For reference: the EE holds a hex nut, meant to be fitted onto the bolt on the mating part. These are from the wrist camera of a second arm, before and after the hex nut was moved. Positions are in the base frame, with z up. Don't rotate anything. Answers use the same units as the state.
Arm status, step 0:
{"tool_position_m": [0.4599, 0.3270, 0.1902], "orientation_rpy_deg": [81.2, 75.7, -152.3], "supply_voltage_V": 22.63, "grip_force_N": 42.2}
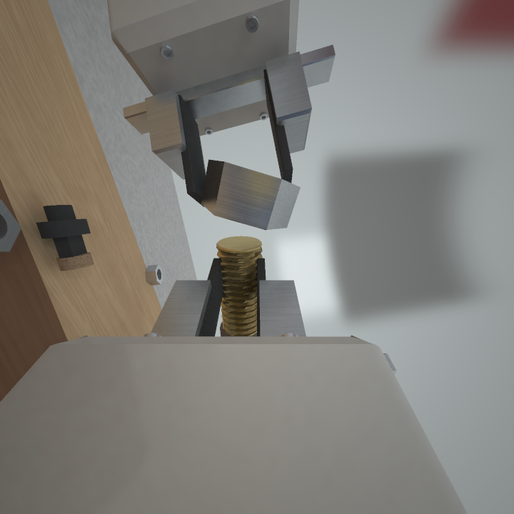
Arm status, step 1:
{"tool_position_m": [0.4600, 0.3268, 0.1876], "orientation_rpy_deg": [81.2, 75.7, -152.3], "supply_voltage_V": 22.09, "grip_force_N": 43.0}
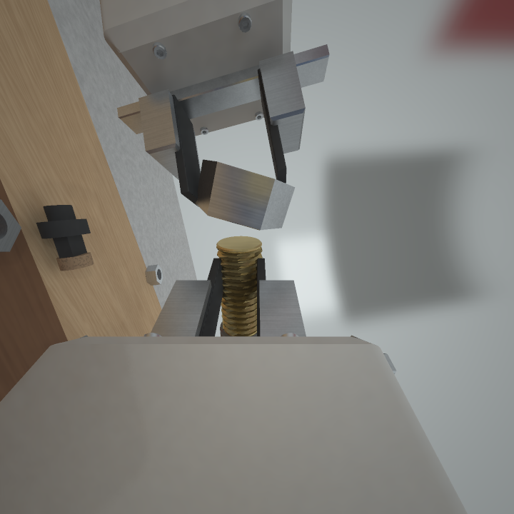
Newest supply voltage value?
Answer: 22.09 V
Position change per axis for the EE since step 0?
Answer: [0.0001, -0.0002, -0.0026]
